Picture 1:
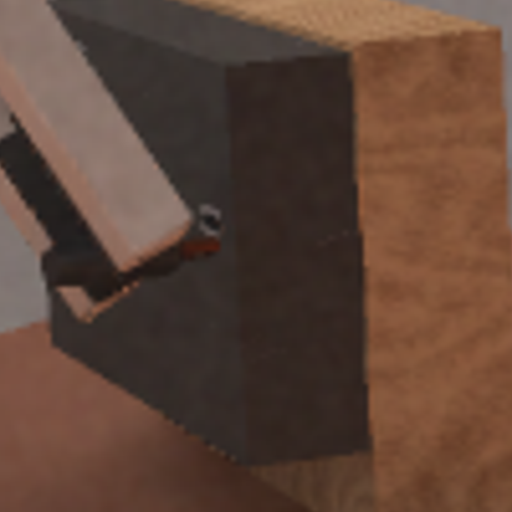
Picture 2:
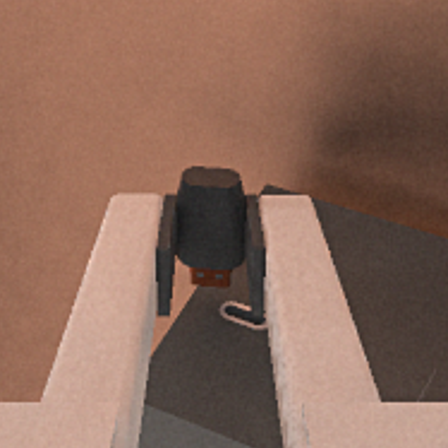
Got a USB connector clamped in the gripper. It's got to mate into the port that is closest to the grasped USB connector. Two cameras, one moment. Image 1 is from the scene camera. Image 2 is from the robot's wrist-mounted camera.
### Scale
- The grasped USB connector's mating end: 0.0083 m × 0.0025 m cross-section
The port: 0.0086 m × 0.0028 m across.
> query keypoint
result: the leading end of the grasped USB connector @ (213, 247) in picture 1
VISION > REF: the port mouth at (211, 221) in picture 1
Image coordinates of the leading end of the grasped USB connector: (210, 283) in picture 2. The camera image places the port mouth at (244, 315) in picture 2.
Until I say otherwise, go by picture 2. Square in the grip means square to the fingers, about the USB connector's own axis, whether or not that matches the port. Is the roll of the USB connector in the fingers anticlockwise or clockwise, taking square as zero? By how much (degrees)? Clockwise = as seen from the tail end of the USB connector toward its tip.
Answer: clockwise, 6°

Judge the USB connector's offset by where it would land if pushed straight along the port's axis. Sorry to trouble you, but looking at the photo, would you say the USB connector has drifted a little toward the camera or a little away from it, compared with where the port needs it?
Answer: away

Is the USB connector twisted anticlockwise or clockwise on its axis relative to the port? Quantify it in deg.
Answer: anticlockwise, 19°

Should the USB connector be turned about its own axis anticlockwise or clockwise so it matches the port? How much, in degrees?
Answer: clockwise, 19°

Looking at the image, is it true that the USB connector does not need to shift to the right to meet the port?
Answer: No

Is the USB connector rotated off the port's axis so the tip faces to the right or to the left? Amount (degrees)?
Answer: 0°
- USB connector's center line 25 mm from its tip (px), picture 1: (63, 264)
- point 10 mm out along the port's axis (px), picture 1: (152, 228)
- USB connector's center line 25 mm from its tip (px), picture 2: (210, 186)
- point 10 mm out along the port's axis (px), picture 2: (246, 278)
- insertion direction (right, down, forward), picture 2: [0.00, 0.80, 0.60]
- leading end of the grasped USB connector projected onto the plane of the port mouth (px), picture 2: (210, 292)
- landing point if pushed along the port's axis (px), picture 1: (229, 245)

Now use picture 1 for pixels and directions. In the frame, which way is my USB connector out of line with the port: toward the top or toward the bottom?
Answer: bottom

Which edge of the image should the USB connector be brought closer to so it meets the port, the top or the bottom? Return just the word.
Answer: top
